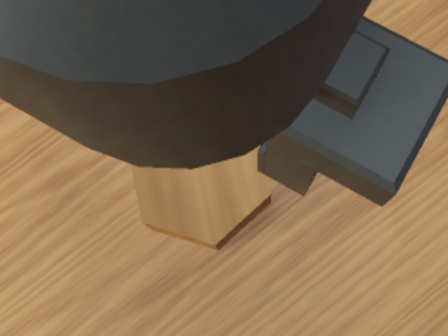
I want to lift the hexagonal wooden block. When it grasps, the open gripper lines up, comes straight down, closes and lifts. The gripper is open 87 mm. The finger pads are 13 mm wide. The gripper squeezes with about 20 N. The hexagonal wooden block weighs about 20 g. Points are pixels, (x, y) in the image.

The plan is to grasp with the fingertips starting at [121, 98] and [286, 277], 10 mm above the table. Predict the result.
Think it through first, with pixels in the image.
Way in: clear.
The fingers overlap it by 9 mm from their tips.
Width at the pads: 43 mm
Once gripped, the pads press on it head-on.
Weight: about 20 g
Center of mass: [201, 177], 2 mm horizontally from the middle of where it's gripped
The pads can hold that.
Answer: It's held firmly, and lifts cleanly.
